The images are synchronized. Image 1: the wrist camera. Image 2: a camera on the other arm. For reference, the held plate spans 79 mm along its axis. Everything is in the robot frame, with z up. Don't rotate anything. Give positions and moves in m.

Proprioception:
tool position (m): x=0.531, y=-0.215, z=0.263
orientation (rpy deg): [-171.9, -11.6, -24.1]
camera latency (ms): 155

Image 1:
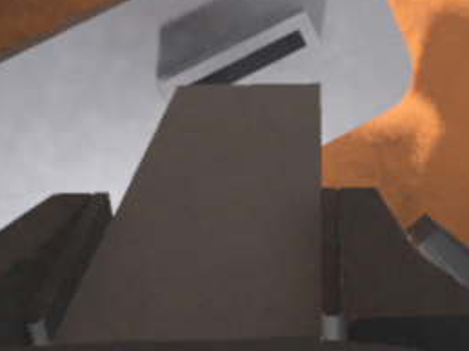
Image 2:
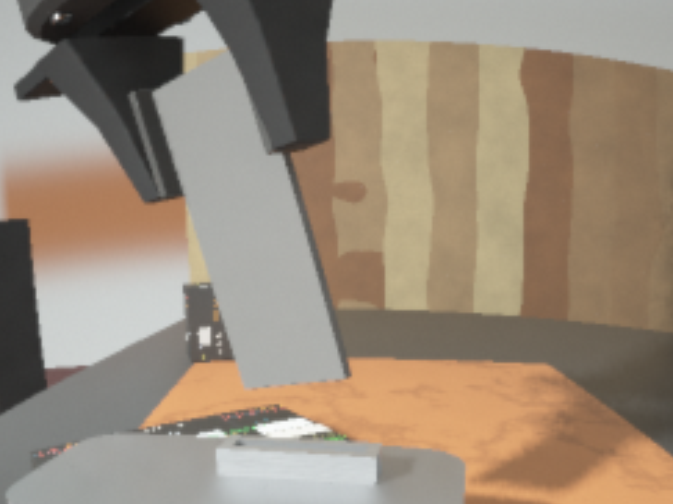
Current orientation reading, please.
[-171.9, -11.6, -24.1]

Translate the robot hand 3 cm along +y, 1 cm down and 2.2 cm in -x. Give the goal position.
x=0.509, y=-0.185, z=0.253
